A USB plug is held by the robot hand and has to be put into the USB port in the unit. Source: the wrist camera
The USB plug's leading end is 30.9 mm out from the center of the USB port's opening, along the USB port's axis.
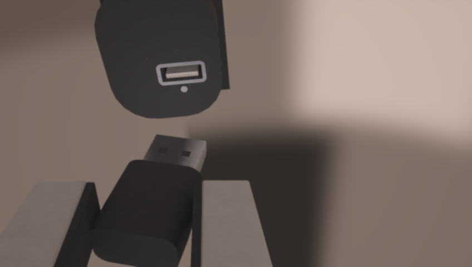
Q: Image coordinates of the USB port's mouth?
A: (181, 73)
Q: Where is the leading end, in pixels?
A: (181, 144)
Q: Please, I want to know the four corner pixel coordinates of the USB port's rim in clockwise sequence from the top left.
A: (159, 67), (201, 64), (203, 78), (162, 82)
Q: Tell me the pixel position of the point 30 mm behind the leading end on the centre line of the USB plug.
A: (134, 250)
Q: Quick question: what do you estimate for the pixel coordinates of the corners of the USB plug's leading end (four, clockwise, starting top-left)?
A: (156, 133), (206, 140), (206, 155), (157, 148)
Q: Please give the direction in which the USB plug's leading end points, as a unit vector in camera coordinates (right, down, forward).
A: [0.15, -0.58, 0.80]
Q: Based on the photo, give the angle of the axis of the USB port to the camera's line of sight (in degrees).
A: 26°
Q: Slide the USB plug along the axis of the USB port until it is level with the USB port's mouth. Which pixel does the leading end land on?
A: (187, 83)
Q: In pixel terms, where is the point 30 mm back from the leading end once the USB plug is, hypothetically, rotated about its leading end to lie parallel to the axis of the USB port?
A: (171, 249)
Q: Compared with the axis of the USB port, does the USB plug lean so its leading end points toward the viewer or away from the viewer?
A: Toward
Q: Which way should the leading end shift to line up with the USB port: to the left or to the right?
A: Left
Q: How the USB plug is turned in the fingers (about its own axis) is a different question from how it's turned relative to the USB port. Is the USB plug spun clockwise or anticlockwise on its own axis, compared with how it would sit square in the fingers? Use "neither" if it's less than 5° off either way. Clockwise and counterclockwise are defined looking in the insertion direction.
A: neither
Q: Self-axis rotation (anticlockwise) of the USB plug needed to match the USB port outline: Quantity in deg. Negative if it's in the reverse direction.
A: 7
